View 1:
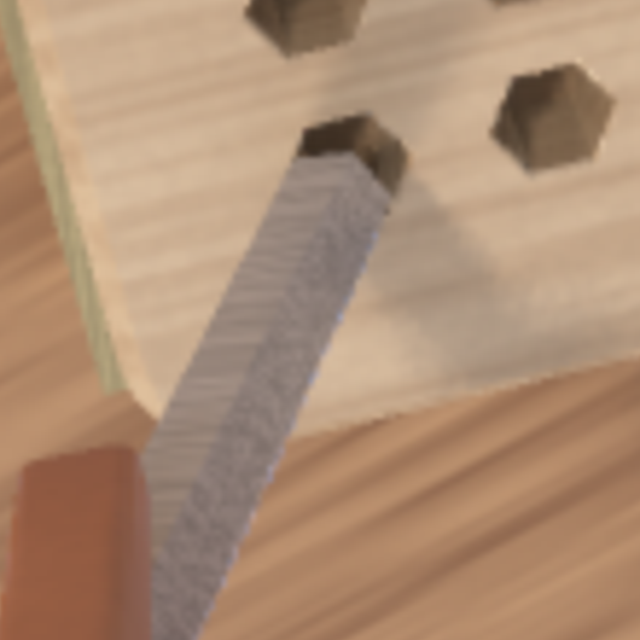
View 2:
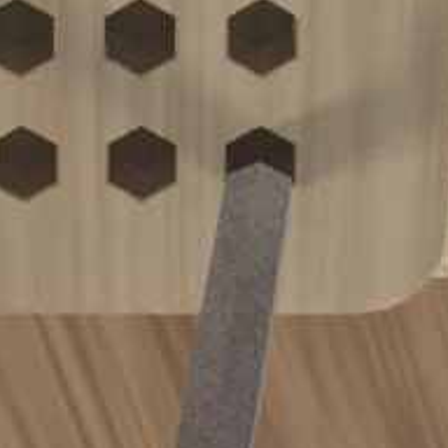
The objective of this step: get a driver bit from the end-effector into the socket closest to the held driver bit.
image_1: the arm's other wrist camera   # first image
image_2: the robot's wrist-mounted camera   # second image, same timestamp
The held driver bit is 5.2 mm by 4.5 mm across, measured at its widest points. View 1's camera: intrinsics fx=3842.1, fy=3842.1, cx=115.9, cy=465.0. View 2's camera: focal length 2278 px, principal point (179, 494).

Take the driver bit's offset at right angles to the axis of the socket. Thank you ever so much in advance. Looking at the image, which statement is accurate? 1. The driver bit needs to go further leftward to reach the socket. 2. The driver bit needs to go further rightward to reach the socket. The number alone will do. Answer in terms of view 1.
2

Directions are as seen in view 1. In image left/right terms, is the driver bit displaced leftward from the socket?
Yes

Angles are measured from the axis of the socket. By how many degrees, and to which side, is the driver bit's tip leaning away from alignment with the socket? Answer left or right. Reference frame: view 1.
17 degrees, right

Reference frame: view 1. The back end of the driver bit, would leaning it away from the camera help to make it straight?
Yes
